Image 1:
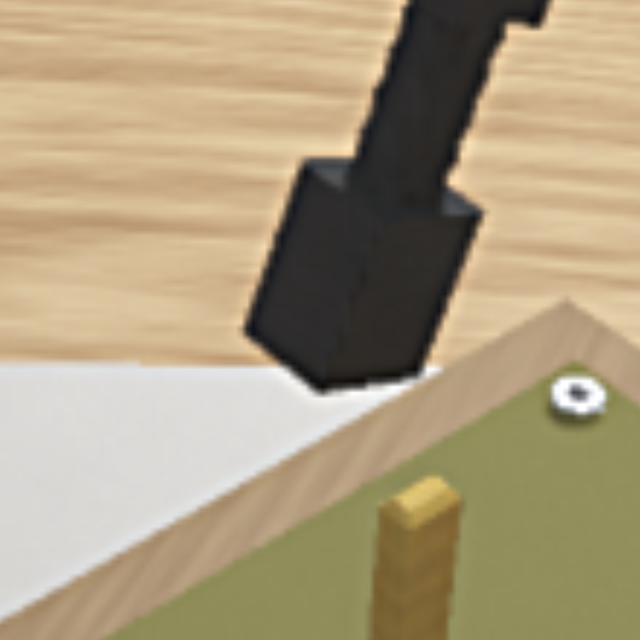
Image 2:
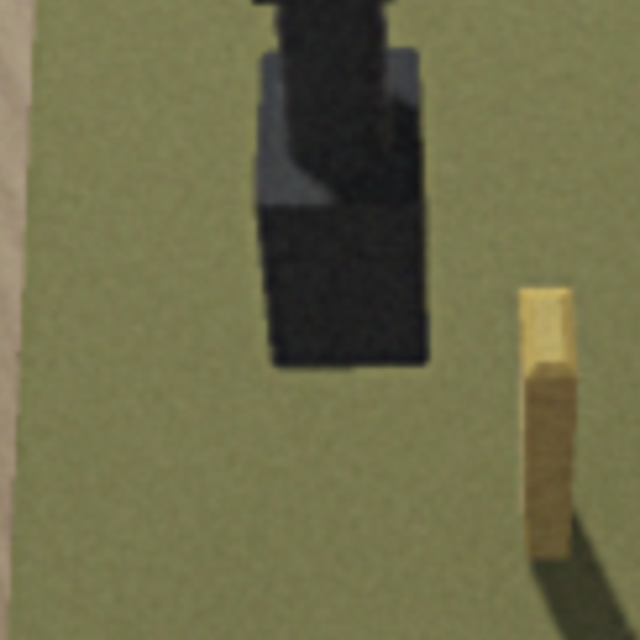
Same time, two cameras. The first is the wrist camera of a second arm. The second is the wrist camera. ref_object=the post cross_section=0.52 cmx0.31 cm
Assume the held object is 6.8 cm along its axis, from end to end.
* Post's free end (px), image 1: (421, 494)
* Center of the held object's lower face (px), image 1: (330, 357)
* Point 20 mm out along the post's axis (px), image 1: (442, 267)
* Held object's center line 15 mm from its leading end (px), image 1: (399, 172)
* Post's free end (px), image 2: (548, 329)
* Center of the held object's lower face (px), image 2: (350, 290)
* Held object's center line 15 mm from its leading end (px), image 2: (337, 110)
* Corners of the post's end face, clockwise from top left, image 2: (532, 298), (559, 297), (564, 360), (537, 361)
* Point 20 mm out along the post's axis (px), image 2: (550, 214)
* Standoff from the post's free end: 4.5 mm
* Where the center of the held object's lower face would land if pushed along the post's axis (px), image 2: (355, 314)
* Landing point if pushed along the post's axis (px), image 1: (327, 404)

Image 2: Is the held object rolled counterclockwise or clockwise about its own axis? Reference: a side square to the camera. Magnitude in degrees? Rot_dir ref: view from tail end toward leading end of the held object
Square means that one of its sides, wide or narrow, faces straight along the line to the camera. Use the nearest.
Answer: 4 deg clockwise

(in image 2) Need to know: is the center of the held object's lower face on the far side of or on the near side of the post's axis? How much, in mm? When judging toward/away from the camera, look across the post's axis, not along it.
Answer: 1.7 mm to the far side

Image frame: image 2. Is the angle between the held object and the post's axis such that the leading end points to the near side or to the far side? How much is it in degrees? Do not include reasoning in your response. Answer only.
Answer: 21 deg to the near side

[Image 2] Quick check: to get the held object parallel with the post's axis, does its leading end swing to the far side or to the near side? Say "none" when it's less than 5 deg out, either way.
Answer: Far side

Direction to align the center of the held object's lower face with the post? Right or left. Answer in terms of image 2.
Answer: Right

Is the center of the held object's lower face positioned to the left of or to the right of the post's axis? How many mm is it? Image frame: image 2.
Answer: 11.2 mm left
